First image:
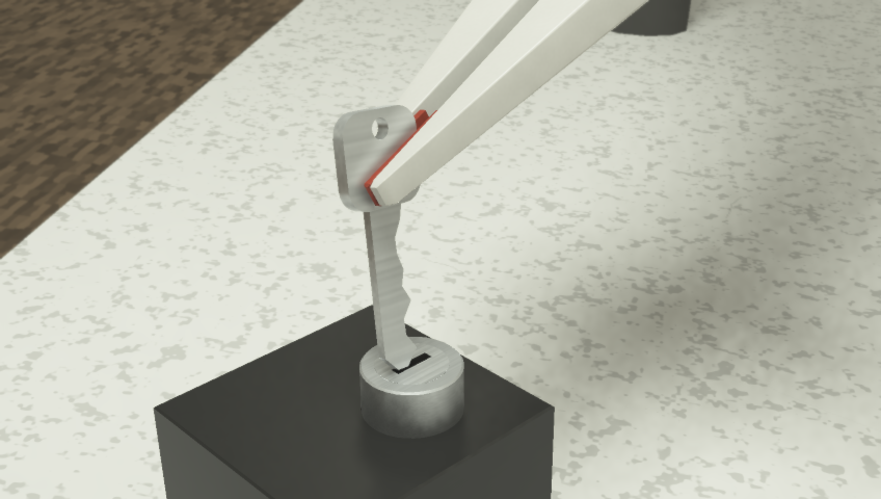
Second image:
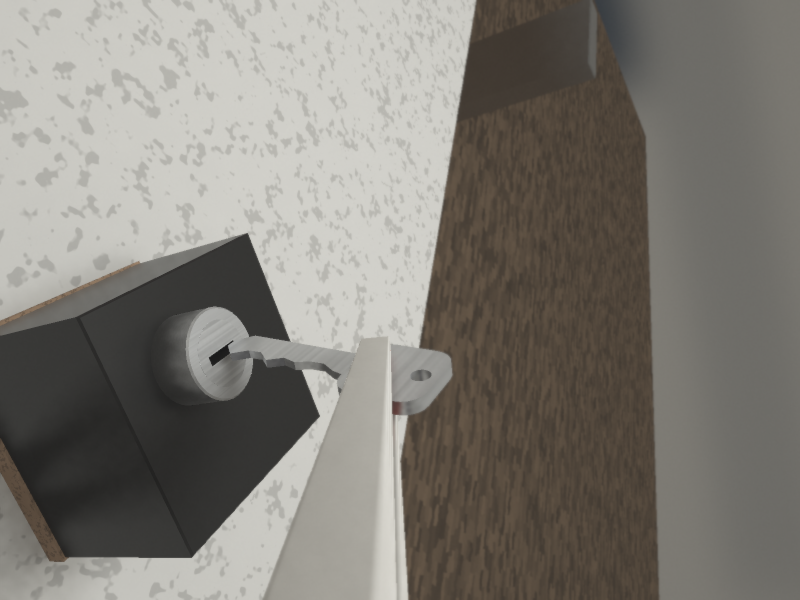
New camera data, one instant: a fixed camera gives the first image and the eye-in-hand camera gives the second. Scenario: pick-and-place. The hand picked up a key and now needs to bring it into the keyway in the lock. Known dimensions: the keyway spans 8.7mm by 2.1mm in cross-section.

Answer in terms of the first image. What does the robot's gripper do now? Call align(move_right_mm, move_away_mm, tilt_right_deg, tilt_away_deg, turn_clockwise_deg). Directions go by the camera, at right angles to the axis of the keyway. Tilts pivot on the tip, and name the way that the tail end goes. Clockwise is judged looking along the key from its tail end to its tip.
align(2.2, 2.0, 4, -16, 3)

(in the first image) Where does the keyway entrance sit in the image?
(411, 363)

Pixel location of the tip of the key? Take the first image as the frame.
(400, 367)

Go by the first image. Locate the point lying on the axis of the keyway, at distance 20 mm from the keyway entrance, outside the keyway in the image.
(409, 272)

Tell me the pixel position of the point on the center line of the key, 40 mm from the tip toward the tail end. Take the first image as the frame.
(378, 159)

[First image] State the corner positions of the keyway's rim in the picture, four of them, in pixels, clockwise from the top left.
(391, 370), (424, 352), (432, 356), (398, 374)

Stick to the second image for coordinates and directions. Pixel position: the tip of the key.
(232, 346)

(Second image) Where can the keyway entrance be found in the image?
(222, 352)

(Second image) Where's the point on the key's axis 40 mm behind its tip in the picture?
(393, 376)

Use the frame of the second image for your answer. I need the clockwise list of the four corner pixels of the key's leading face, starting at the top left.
(228, 345), (235, 340), (237, 347), (229, 352)

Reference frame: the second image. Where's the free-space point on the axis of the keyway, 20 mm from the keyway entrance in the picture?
(298, 339)

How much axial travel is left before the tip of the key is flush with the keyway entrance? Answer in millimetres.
0.5 mm

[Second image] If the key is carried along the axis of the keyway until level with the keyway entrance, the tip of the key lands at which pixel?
(230, 346)

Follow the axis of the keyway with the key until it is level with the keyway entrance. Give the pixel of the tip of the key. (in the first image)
(400, 369)
